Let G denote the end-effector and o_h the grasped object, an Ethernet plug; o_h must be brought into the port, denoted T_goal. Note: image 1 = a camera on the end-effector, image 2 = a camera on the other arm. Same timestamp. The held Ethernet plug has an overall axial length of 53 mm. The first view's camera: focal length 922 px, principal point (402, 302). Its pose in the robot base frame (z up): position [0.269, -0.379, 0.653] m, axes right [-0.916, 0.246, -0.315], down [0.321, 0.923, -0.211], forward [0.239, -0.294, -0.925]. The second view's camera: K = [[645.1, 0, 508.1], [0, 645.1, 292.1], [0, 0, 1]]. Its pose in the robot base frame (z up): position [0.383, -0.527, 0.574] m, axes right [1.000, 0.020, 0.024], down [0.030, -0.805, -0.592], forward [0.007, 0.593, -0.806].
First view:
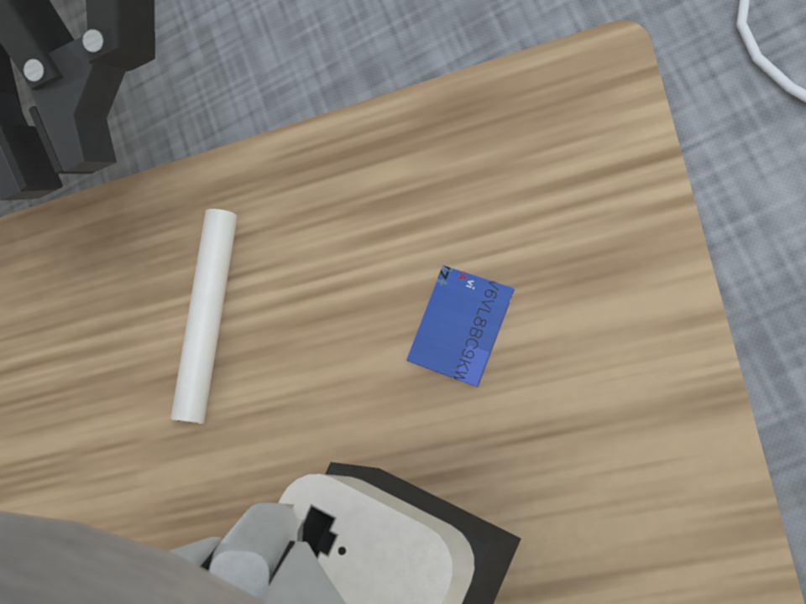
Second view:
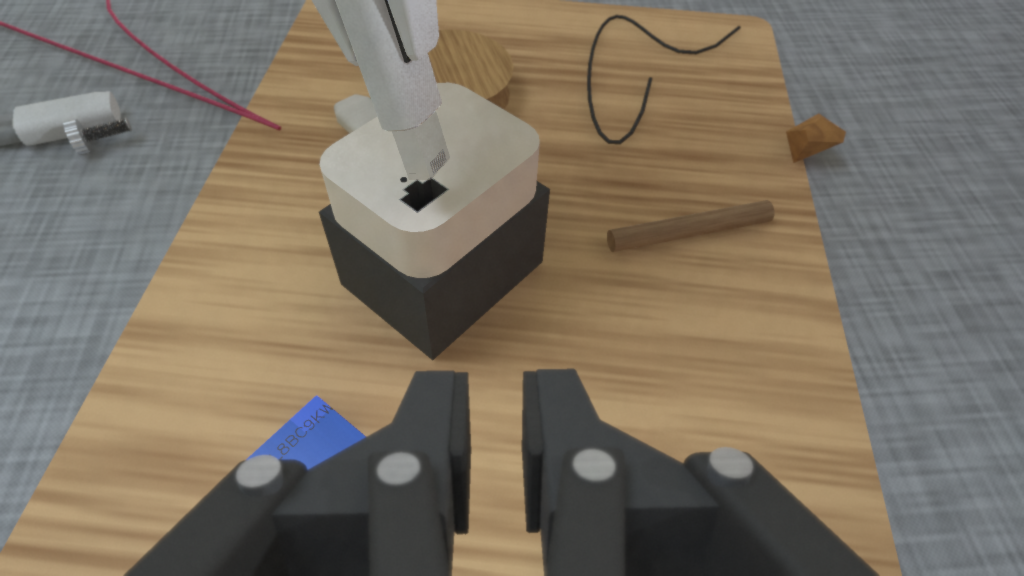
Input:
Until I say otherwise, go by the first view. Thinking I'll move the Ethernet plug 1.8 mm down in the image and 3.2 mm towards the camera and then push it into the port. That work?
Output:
No. Tilt the Ethernet plug's tail end 12° up in the image and 18° away from the camera, pivoting on its leading end. Turn it 20° clockwise, as seen from its tail end. Then make that move, and guide it straight in.
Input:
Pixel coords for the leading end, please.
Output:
(278, 528)
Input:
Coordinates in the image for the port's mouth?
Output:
(312, 534)
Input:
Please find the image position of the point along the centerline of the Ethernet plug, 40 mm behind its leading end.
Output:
(250, 576)
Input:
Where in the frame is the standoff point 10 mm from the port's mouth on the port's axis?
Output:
(295, 535)
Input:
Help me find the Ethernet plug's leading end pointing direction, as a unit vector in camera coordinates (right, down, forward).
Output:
[0.00, 0.03, 1.00]
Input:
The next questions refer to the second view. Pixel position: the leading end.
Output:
(430, 169)
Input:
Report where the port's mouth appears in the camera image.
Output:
(424, 194)
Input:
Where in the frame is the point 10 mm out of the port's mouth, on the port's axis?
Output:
(421, 168)
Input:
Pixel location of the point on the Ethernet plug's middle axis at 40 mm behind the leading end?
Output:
(379, 13)
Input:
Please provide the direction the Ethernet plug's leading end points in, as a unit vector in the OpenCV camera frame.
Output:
[0.22, 0.78, 0.59]
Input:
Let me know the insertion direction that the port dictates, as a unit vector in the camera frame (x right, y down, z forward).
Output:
[-0.02, 0.59, 0.81]
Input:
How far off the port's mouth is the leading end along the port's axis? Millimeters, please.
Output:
11.8 mm
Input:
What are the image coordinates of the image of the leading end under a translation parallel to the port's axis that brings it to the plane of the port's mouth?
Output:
(433, 201)
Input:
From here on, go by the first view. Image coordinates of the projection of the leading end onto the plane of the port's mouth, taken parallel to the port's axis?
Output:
(300, 527)
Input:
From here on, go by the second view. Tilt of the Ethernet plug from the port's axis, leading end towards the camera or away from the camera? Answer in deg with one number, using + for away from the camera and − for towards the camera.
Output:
-18
